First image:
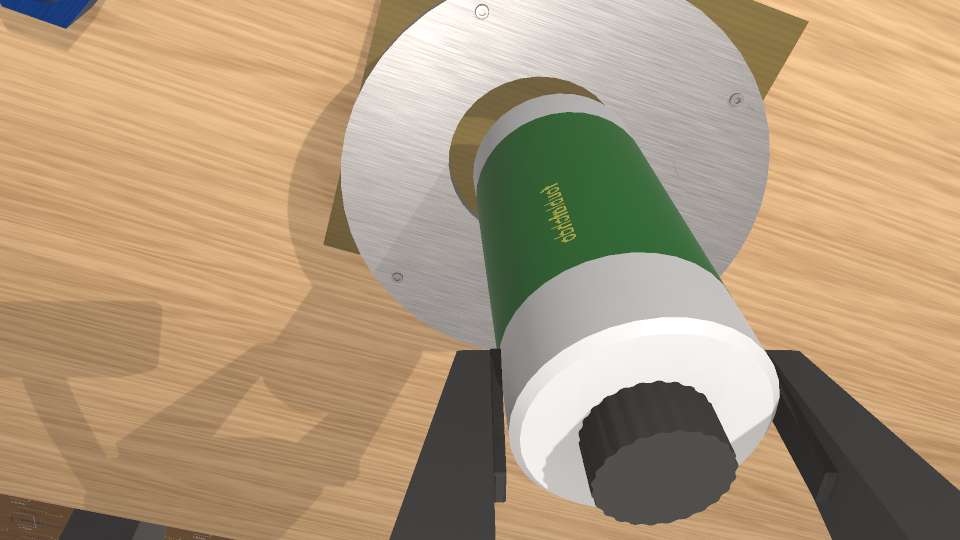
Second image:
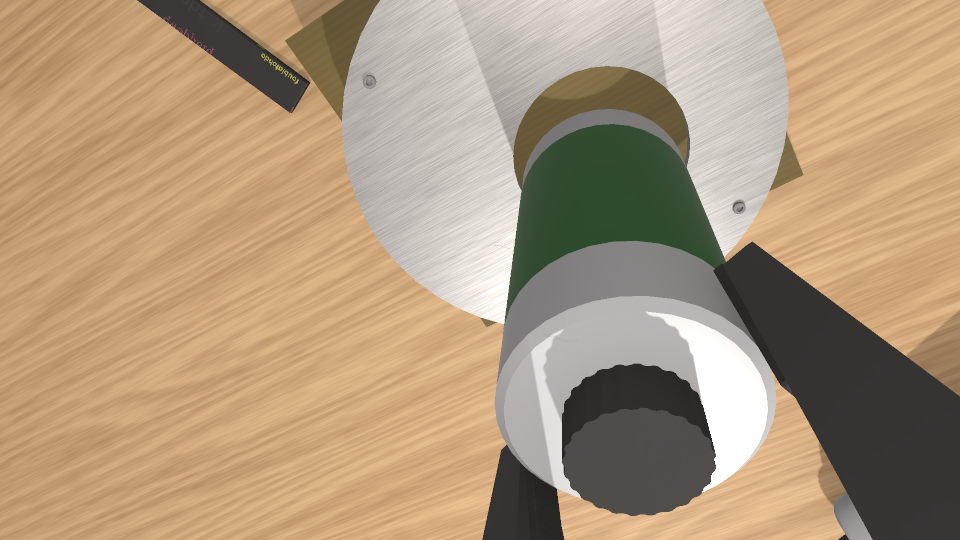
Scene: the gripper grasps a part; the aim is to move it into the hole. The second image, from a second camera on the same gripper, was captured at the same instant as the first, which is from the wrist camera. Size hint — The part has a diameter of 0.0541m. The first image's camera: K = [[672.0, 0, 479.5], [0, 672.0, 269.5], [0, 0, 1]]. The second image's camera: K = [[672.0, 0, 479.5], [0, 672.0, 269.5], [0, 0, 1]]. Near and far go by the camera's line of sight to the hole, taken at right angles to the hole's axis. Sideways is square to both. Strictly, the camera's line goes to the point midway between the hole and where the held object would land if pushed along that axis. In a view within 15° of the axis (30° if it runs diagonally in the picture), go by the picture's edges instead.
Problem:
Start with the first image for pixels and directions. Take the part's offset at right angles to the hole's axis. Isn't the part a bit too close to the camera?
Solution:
Yes
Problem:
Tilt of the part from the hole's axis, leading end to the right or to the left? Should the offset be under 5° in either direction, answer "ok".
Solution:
ok
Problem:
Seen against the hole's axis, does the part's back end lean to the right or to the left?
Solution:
Right
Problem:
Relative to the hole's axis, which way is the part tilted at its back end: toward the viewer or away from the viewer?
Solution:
Away
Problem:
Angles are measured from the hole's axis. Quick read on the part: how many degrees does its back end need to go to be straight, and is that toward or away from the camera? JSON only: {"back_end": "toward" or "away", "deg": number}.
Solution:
{"back_end": "toward", "deg": 3}
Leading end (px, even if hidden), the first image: [553, 169]
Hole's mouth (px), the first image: [535, 162]
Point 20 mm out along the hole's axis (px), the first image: [540, 188]
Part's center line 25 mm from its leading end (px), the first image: [566, 207]
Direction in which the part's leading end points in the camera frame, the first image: [-0.07, -0.57, 0.81]
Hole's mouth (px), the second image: [600, 155]
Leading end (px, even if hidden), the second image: [602, 185]
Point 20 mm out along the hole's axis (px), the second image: [608, 175]
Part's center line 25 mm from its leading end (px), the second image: [606, 218]
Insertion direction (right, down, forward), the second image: [0.04, -0.48, 0.88]
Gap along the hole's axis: 13.3 mm
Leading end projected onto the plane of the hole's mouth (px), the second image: [598, 171]
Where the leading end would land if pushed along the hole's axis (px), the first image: [550, 153]
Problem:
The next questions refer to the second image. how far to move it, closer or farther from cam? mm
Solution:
closer, 5.4 mm
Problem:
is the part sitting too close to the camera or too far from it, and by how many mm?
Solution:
too far from the camera, 5.4 mm
